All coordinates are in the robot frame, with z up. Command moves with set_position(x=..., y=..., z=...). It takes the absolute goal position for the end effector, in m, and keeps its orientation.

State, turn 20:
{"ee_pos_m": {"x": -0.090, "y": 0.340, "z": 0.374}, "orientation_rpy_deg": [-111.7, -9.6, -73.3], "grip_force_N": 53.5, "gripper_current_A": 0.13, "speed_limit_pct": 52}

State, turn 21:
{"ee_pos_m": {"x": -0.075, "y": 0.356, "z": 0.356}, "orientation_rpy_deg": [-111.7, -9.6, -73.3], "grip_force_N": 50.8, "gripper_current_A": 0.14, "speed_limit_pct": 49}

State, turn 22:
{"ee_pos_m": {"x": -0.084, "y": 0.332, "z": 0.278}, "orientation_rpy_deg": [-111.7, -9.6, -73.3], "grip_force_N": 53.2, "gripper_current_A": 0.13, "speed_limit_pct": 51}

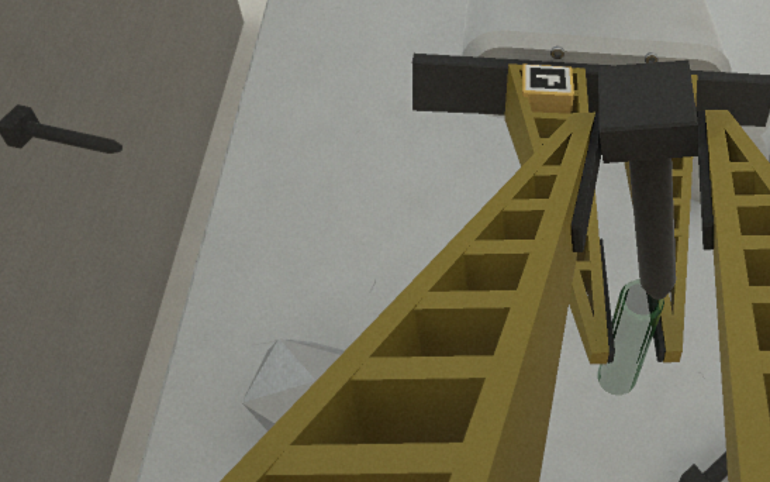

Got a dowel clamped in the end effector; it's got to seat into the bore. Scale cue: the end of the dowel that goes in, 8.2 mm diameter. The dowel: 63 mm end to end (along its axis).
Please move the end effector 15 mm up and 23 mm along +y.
set_position(x=-0.084, y=0.355, z=0.293)
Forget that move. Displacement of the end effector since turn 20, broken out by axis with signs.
{"x": 0.006, "y": -0.008, "z": -0.096}
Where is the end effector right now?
{"x": -0.084, "y": 0.332, "z": 0.278}
